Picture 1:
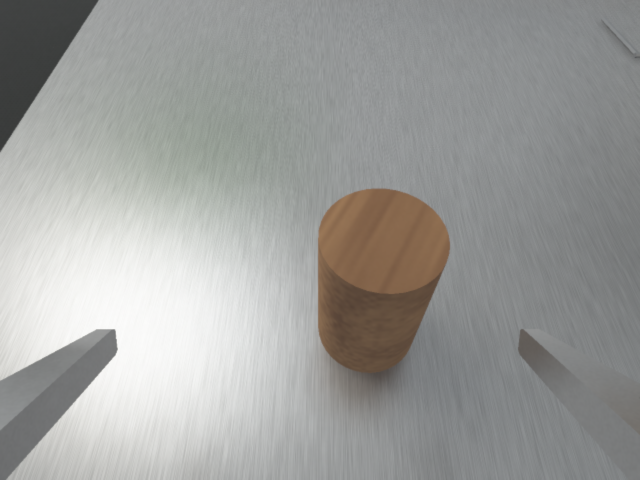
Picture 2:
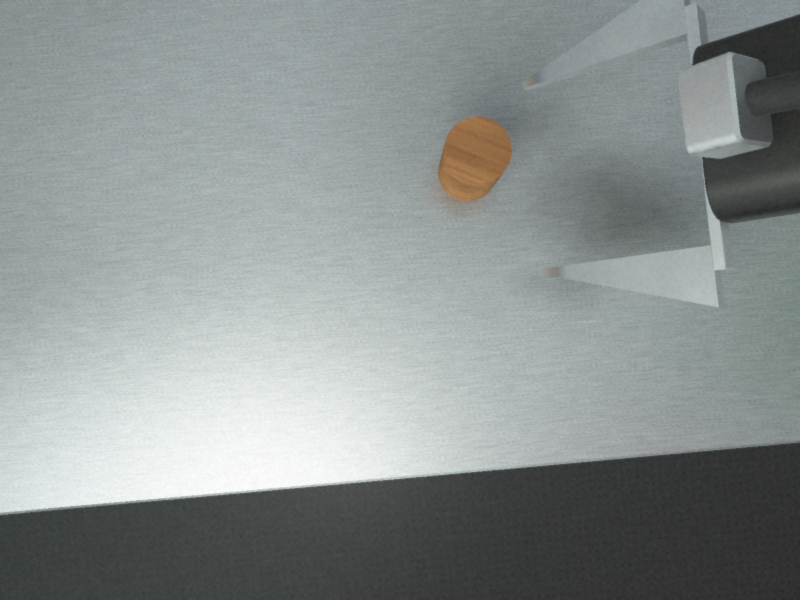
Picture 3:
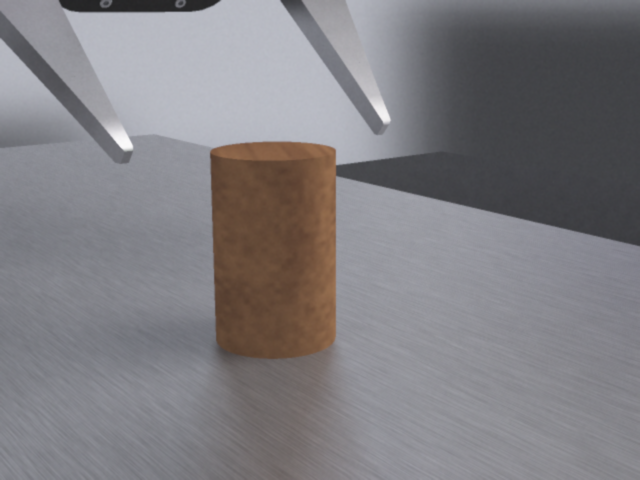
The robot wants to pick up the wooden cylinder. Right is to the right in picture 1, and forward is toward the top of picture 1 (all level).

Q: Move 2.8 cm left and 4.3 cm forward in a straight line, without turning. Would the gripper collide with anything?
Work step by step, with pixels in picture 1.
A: Path of the gripper's tip: (318, 339) to (231, 213)
Height above the table: 5.9 cm to 5.9 cm
After 2.8 cm, a finger hits the wooden cylinder at (447, 255).
Answer: Yes.
